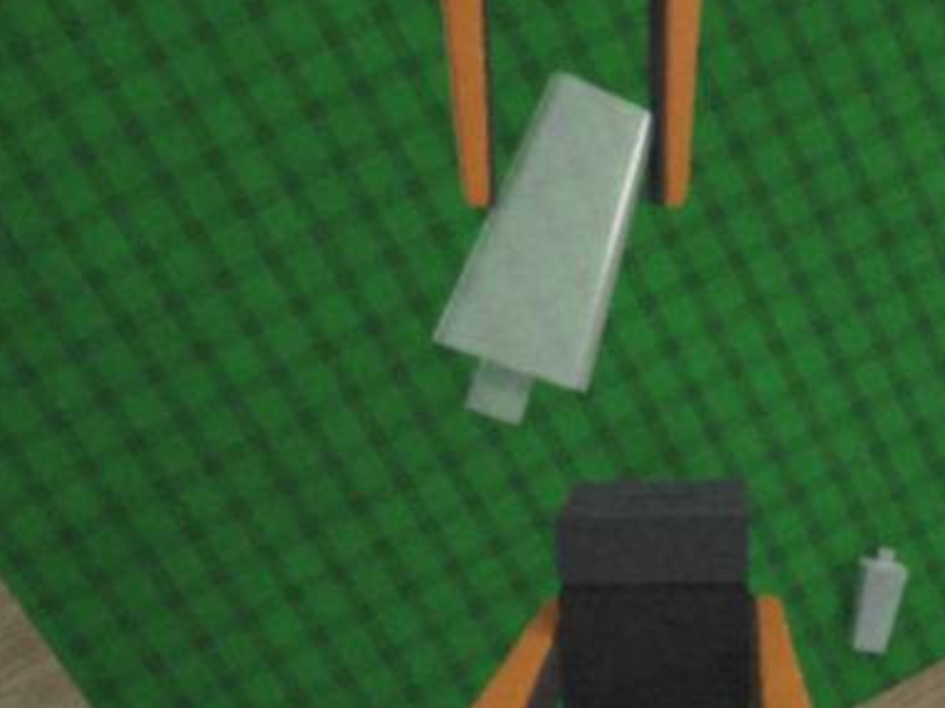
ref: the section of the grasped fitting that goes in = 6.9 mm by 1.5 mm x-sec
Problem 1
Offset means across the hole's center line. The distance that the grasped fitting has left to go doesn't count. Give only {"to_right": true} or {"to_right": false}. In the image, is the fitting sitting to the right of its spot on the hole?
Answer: {"to_right": false}
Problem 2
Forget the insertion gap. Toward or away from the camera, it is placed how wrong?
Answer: Too far away from the camera
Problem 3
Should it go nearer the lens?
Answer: Yes
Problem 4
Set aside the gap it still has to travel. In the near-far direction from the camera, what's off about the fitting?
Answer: It's too far from the camera.
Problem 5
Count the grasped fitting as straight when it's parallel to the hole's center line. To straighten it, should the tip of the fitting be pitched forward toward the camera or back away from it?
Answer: The tip should be pitched back away from the camera.
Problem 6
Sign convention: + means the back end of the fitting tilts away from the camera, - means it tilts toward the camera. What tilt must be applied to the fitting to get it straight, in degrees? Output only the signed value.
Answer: -9
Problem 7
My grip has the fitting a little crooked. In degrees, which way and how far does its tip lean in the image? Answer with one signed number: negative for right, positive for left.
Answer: 21°
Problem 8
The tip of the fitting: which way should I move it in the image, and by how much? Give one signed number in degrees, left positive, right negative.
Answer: -21°
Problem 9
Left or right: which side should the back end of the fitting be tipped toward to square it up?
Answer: Left
